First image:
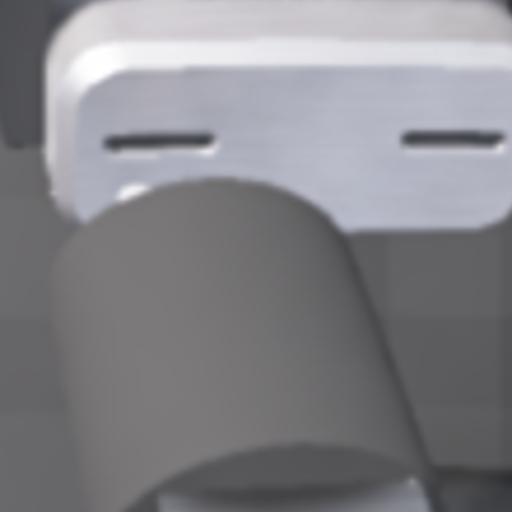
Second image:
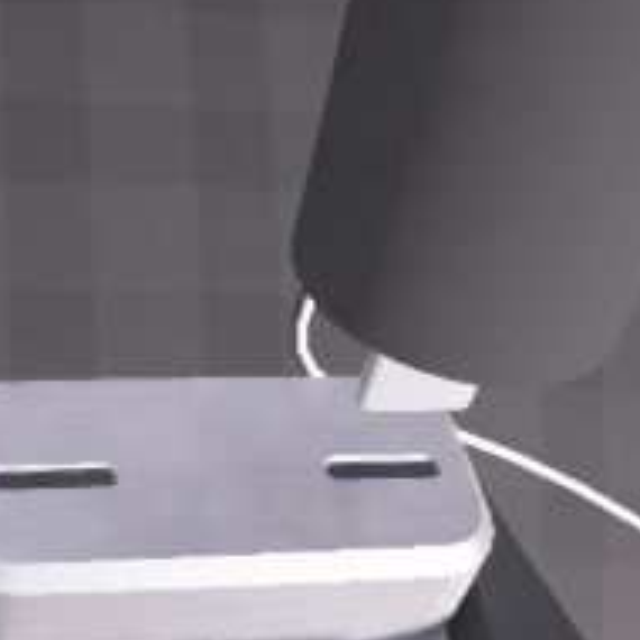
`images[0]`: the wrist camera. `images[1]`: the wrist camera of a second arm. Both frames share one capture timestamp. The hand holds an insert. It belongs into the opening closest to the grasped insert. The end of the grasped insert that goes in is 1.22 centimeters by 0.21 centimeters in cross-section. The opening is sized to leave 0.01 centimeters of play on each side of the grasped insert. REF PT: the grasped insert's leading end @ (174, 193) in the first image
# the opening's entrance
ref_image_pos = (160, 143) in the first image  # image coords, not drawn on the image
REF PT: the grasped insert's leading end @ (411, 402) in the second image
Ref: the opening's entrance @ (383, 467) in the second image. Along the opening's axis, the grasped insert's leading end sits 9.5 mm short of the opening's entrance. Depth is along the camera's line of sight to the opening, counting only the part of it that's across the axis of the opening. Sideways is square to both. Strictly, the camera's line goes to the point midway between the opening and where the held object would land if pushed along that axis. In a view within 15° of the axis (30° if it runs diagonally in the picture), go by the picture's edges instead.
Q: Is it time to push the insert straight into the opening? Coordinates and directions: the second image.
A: Yes. It's lined up and straight, so guide it straight in.
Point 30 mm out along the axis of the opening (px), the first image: (211, 316)
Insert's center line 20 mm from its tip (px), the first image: (209, 312)
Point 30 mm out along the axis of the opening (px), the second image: (475, 235)
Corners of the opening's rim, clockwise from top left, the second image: (324, 459), (434, 457), (440, 475), (330, 478)
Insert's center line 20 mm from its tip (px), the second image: (475, 239)
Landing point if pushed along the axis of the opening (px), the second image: (384, 467)
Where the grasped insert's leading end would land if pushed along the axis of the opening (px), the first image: (159, 143)
